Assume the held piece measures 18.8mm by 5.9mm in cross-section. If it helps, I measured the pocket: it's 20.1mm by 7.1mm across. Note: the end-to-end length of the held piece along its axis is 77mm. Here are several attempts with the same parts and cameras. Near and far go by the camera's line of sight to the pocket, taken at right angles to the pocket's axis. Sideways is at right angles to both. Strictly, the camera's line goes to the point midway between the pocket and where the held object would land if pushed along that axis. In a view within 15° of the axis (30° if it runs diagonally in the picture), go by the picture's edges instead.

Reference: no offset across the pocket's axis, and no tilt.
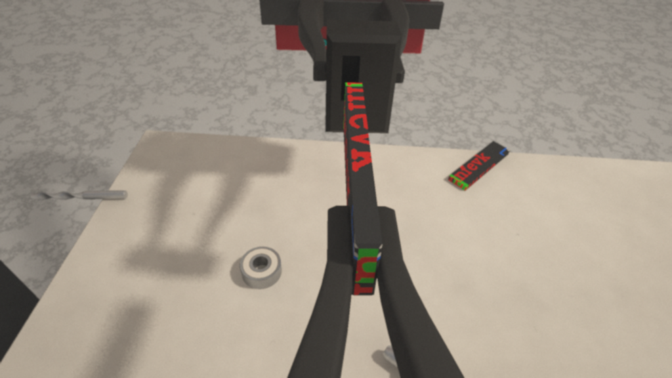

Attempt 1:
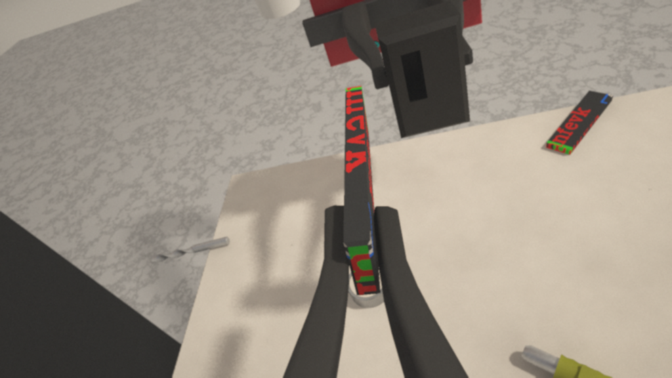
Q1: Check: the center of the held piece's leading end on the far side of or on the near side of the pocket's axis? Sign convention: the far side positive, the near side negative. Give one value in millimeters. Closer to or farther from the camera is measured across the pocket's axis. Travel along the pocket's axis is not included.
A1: +1.8
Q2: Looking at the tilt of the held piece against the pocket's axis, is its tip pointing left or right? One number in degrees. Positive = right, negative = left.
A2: +1
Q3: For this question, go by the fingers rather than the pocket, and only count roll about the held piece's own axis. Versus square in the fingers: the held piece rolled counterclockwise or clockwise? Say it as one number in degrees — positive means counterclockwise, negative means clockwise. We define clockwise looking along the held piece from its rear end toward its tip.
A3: +12
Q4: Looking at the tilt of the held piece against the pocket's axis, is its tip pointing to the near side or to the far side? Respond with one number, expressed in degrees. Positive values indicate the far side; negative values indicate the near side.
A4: +2
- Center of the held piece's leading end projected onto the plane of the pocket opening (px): [356, 96]
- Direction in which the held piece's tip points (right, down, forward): [0.02, -0.64, 0.77]
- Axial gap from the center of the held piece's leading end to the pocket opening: 9.6 mm

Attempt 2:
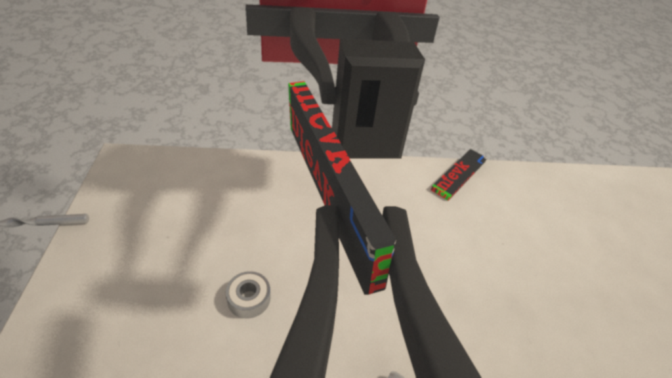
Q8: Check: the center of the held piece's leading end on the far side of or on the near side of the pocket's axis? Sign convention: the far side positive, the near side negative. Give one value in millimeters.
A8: -8.2
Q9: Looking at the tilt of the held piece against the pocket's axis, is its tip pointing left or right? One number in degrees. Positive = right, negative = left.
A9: -12
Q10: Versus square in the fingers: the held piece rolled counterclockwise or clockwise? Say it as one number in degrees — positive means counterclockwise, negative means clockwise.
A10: 0
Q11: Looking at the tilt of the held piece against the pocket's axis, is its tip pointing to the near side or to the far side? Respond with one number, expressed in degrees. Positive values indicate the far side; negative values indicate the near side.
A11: -4
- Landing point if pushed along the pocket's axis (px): [296, 100]
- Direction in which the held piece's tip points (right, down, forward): [-0.32, -0.65, 0.69]
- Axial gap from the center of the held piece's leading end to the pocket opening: 2.8 mm

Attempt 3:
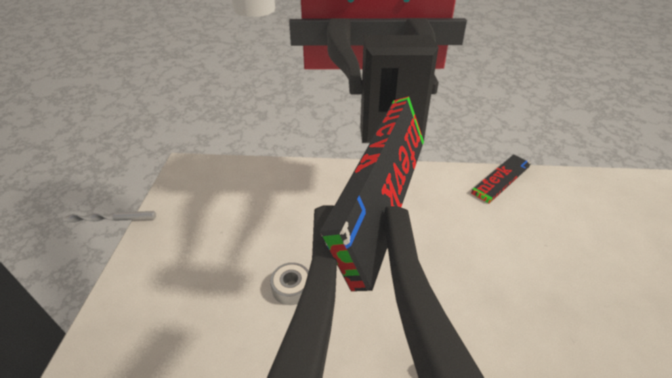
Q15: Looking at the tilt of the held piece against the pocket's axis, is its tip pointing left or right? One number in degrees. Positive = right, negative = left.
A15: +18
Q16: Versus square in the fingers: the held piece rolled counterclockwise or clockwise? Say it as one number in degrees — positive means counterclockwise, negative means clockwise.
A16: +26
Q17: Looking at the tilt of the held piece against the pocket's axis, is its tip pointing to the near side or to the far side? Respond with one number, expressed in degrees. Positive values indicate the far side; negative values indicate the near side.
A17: +9
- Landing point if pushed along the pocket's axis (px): [399, 90]
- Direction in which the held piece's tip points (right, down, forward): [0.33, -0.56, 0.76]
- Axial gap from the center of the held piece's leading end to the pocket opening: 26.9 mm

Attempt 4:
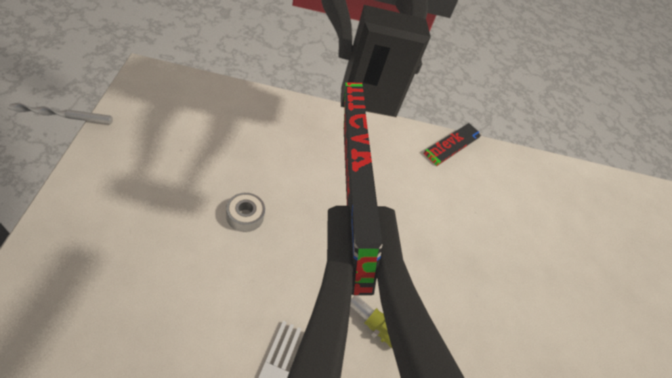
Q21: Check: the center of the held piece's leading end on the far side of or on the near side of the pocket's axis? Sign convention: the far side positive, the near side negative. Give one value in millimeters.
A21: -8.9
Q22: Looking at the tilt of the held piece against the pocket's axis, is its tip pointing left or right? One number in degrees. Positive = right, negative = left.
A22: -2
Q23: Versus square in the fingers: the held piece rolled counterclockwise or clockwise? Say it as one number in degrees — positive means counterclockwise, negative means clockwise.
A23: 0
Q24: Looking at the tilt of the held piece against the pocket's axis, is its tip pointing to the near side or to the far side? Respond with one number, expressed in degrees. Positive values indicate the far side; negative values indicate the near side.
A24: +8
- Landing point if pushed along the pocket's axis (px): [351, 50]
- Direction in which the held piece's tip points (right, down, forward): [-0.01, -0.66, 0.75]
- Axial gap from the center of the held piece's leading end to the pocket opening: 38.9 mm

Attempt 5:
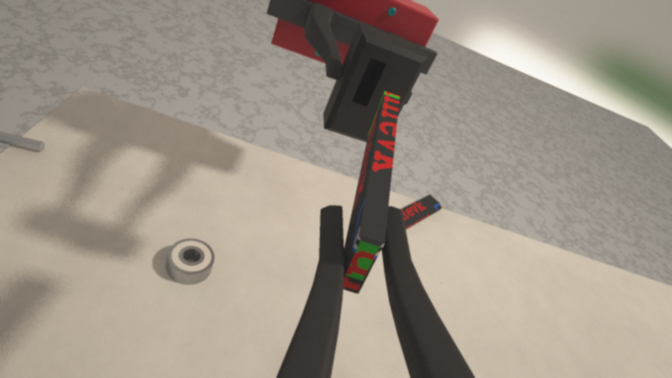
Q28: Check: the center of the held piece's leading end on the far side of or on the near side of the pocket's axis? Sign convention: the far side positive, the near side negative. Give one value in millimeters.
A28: +4.1
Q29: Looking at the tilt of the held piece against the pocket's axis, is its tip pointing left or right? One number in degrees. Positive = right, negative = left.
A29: +12
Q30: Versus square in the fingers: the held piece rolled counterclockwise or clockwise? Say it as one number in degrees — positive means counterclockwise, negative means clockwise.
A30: -14
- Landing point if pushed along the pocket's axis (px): [375, 90]
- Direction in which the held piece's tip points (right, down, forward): [0.17, -0.60, 0.78]
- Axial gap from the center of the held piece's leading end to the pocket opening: 23.6 mm

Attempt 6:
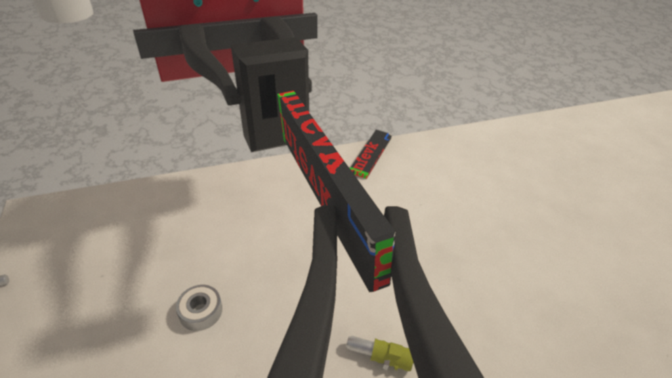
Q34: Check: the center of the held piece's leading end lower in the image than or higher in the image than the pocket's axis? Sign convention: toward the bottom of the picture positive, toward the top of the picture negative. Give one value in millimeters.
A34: -6.5
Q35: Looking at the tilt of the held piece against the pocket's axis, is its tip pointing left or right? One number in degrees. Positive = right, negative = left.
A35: +1
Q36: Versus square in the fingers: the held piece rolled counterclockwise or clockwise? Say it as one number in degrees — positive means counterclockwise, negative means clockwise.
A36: +4
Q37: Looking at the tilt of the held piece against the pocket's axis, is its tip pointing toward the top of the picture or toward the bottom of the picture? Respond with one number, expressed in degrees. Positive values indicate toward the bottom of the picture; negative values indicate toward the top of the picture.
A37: +1
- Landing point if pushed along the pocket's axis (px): [266, 83]
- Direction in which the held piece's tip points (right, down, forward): [-0.37, -0.58, 0.72]
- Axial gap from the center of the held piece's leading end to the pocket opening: 29.0 mm

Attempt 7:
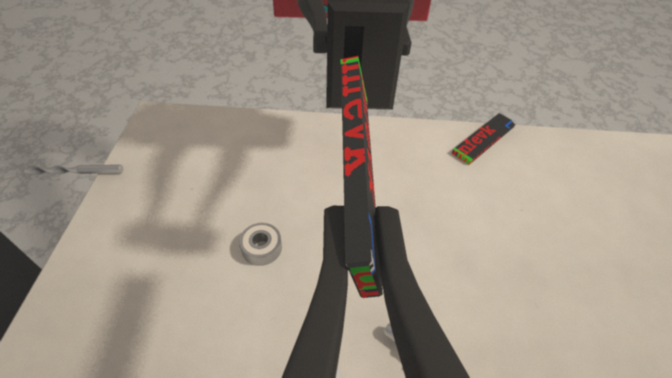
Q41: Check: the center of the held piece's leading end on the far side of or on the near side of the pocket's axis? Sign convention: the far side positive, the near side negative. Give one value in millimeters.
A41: +0.5
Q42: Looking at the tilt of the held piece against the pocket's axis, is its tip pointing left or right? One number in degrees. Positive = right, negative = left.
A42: +1
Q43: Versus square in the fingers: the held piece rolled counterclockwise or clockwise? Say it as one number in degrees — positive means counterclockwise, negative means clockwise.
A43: +14
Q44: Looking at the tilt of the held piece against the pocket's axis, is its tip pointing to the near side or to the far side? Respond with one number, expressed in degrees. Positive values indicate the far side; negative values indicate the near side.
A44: -7
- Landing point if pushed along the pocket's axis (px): [352, 53]
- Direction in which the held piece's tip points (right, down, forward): [-0.01, -0.79, 0.61]
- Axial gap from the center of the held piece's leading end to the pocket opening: 19.0 mm
